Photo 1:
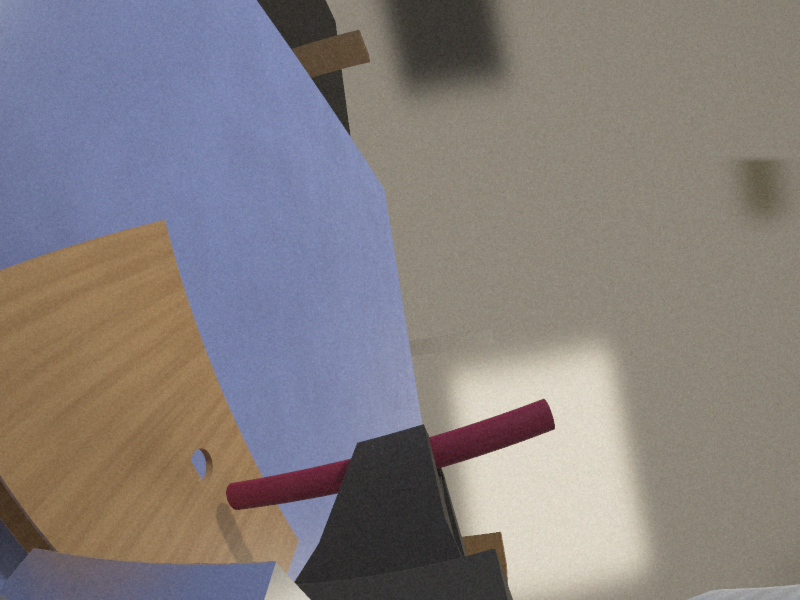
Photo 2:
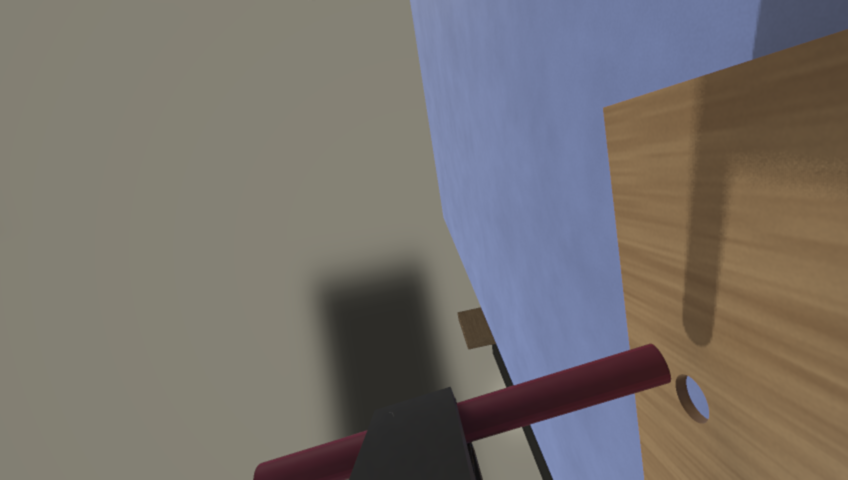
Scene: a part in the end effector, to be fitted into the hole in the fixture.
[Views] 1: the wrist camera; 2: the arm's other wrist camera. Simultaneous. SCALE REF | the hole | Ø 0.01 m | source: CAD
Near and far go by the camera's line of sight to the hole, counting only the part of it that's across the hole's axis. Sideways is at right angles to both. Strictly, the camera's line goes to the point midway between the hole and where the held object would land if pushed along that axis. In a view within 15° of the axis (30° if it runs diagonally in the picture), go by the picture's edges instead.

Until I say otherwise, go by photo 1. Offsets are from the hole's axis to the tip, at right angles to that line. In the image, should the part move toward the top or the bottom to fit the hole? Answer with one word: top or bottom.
top
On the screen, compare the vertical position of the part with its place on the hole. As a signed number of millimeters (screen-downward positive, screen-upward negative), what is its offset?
+8 mm
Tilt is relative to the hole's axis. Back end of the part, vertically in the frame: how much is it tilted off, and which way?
9.7°, up
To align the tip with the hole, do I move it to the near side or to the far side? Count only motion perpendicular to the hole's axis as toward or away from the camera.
near side
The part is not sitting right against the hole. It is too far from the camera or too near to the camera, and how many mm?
Too far from the camera, by 6 mm.
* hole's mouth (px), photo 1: (202, 465)
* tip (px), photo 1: (234, 496)
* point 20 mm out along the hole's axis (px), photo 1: (261, 467)
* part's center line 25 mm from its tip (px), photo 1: (311, 483)
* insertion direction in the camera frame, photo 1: [-0.98, 0.16, 0.13]
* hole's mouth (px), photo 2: (691, 398)
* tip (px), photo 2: (659, 363)
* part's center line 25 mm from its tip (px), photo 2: (538, 399)
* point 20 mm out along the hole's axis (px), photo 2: (599, 419)
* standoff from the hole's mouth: 7 mm
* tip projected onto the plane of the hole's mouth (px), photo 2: (692, 355)
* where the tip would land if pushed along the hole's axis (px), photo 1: (215, 495)
